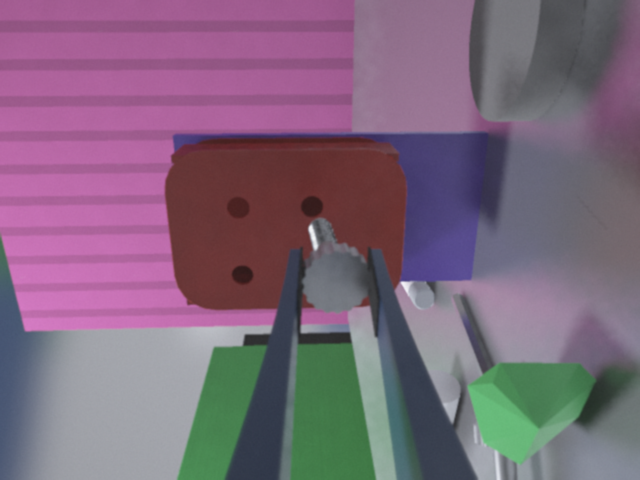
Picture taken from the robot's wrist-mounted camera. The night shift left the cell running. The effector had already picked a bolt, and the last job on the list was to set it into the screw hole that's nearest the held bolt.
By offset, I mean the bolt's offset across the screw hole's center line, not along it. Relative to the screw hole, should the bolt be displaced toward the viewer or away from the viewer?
Toward the viewer
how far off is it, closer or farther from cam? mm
farther, 2 mm
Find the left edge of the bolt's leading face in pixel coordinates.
x=309, y=229
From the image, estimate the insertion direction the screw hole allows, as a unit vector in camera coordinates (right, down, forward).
[-0.04, -0.36, 0.93]
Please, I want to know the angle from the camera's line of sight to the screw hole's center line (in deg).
17
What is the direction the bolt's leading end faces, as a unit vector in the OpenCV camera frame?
[-0.11, -0.38, 0.92]
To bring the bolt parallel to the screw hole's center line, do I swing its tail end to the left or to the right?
Left
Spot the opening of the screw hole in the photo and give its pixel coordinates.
x=312, y=206
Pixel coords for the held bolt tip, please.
x=320, y=228
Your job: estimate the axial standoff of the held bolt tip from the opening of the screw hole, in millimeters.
19
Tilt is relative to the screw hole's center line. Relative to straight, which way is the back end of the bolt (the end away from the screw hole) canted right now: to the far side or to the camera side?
Far side
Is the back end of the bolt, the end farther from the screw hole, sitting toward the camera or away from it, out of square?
Away from it
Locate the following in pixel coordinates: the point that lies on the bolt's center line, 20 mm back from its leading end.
x=327, y=251
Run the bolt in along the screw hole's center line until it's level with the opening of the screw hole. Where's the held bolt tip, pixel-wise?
x=318, y=211
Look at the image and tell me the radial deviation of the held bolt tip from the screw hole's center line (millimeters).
3
